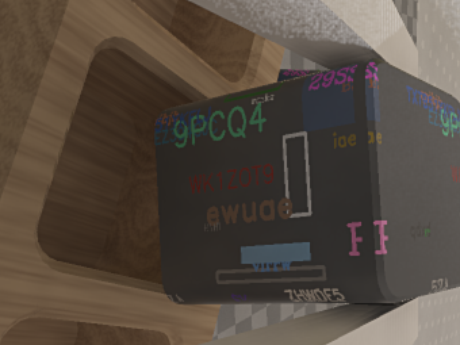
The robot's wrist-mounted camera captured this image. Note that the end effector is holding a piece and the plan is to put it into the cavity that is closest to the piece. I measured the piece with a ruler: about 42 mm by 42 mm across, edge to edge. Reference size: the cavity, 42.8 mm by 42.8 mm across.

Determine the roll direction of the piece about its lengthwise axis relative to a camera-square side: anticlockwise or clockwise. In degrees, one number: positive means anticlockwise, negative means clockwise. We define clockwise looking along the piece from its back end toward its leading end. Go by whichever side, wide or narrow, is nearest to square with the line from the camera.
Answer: -6
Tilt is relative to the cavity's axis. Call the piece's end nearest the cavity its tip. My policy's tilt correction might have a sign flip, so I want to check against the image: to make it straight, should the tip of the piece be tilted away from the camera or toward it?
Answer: The tip should be tilted toward the camera.
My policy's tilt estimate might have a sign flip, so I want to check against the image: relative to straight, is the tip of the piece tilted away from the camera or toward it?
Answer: The tip is tilted away from the camera.
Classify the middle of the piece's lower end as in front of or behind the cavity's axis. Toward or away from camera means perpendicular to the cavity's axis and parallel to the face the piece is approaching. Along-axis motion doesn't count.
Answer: Behind
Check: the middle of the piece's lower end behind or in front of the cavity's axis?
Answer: Behind
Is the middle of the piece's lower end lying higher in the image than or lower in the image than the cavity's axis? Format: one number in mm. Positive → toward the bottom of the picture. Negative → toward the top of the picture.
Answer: +4.7
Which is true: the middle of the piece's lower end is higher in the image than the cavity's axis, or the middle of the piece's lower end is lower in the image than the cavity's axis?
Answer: Lower
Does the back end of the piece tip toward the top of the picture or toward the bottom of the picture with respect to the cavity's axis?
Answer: Up
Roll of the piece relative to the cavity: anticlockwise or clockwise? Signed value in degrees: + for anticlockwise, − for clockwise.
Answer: +15
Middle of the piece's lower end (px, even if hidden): (231, 208)
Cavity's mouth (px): (156, 179)
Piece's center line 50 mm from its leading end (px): (418, 186)
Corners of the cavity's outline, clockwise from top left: (107, 35), (237, 127), (194, 291), (36, 255)
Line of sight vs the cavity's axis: 47°
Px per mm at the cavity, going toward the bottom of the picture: 4.6
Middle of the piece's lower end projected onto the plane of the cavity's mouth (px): (203, 205)
